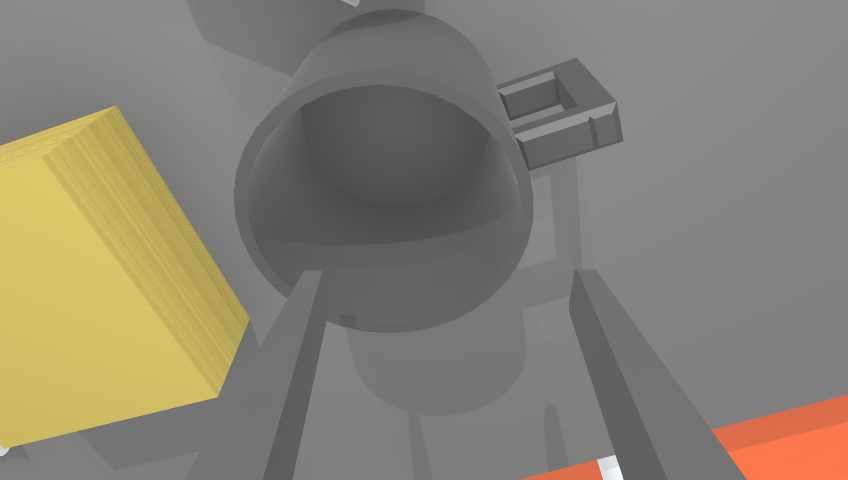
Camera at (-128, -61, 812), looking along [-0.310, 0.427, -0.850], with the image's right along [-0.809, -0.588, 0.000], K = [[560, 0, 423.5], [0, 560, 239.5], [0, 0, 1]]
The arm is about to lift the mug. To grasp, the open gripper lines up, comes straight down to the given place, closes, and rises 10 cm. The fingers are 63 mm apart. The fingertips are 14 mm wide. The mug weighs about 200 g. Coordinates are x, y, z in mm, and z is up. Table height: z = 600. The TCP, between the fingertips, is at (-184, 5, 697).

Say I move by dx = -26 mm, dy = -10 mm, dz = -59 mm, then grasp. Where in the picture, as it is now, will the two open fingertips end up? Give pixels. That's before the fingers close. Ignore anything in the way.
(428, 206) and (607, 205)

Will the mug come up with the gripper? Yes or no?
Yes
